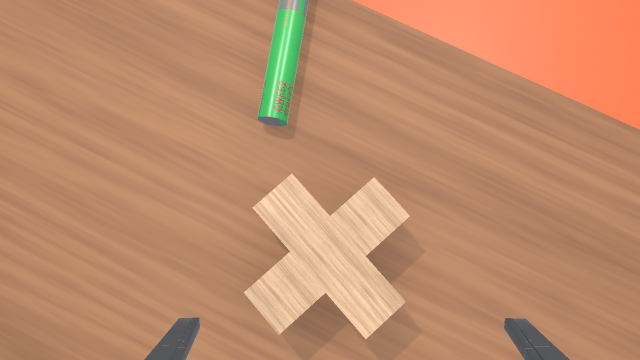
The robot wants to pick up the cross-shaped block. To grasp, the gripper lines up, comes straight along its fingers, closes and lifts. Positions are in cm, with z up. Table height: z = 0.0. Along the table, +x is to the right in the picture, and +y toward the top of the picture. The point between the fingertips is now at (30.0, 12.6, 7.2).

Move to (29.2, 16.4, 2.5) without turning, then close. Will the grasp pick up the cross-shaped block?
Yes.
